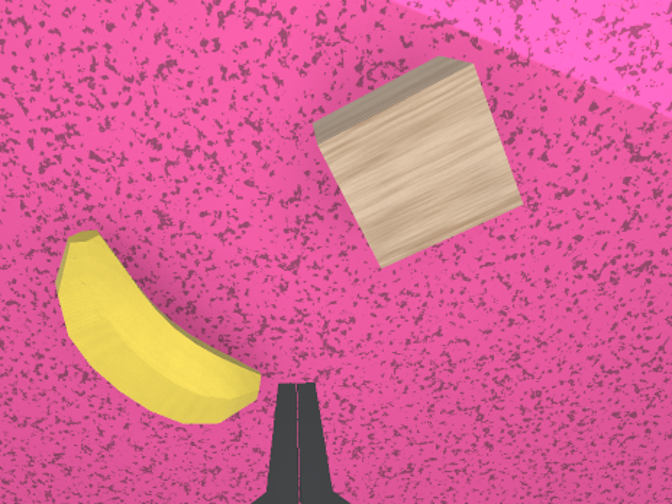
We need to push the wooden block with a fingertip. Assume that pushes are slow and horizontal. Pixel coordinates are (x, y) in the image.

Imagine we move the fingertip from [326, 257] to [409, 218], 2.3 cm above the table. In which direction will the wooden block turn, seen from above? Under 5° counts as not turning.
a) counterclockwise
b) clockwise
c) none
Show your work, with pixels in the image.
In the image, it goes mostly right.
The center of mass is at [410, 161]. Projected to the push's height, it's at [415, 166].
The push's line passes below the center of mass.
Pushing right, below the center of mass, turns it counterclockwise.
Answer: a
